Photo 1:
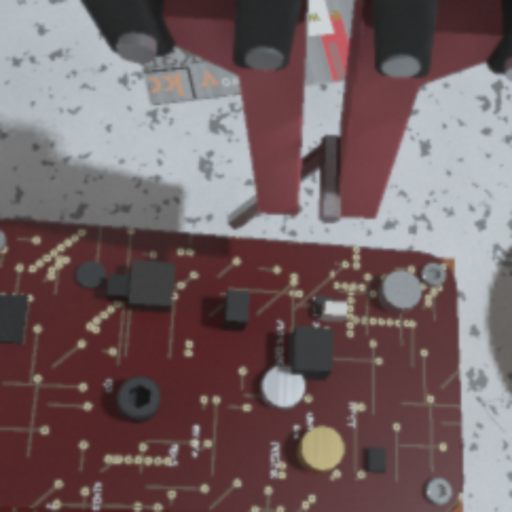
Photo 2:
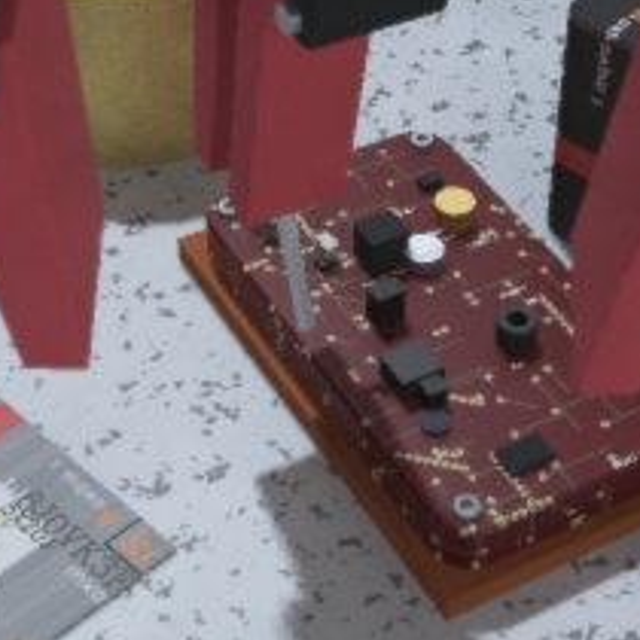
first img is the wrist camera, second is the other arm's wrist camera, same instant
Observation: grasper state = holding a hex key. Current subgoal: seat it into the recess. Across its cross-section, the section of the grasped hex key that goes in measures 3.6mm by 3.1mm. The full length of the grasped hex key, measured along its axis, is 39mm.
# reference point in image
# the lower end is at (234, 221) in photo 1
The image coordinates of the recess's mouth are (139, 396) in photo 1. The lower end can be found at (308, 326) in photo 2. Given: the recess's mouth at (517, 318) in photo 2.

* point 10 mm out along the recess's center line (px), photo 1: (142, 383)
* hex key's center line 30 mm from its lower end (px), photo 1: (310, 163)
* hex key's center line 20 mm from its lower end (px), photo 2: (287, 224)
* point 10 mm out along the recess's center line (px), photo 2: (521, 277)
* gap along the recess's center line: 1.7 mm
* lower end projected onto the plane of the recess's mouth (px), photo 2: (308, 333)
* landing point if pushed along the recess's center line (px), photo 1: (233, 225)
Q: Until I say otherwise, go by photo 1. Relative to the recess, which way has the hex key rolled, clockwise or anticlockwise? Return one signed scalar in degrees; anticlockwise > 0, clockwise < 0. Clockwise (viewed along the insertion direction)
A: -1
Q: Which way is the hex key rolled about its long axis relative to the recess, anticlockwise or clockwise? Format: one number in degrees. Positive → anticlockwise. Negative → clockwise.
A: -1
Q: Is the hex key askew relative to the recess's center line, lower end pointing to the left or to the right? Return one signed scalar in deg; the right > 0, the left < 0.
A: -18
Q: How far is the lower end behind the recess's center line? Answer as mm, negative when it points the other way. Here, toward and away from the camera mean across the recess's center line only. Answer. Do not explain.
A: 36.3
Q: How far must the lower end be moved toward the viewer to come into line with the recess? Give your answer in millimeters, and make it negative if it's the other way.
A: 36.3
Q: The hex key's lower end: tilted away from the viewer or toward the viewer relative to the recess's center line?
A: toward
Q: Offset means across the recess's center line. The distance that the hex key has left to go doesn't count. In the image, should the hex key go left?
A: Yes
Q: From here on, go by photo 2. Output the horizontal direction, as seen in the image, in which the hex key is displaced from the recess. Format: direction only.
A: left
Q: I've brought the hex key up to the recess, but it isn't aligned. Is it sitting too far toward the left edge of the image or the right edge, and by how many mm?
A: The left edge, 36.7 mm
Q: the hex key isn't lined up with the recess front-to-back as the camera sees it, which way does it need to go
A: back, away from the camera
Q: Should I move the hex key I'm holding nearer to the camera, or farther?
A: I should move it farther.
